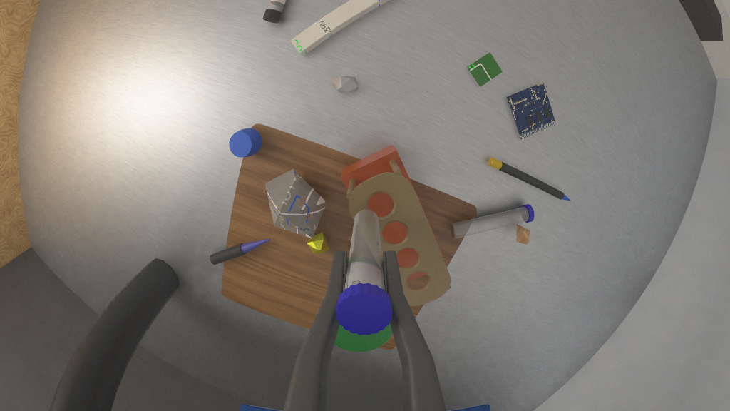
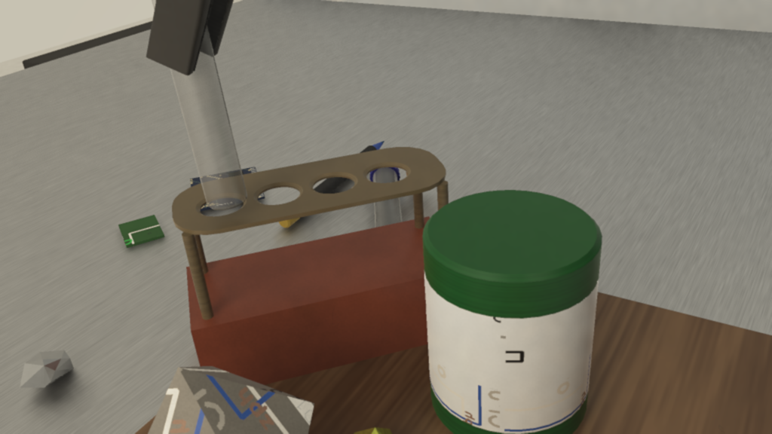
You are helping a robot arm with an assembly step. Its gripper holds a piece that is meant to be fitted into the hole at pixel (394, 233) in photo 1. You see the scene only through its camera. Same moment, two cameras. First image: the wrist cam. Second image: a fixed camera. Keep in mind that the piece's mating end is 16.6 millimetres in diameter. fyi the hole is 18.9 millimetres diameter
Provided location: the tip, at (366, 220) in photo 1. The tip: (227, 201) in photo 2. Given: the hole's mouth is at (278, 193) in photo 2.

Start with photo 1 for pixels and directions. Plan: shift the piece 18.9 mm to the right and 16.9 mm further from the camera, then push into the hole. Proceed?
No. Tilt the piece's back end 2° further from the camera, pivoting on its tip. Then make that move, and guide it straight in.
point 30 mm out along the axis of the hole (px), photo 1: (399, 254)
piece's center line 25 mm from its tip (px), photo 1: (366, 234)
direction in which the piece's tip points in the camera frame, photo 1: [0.01, -0.30, 0.95]
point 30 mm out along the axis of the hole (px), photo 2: (267, 129)
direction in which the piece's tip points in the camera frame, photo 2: [0.11, 0.86, 0.49]
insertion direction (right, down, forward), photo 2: [0.07, 0.87, 0.48]
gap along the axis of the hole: 7.0 mm
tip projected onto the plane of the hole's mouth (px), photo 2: (230, 216)
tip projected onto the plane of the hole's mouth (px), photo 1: (366, 216)
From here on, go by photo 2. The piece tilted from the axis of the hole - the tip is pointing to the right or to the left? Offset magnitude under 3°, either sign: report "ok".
ok
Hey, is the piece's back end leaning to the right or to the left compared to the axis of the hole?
left
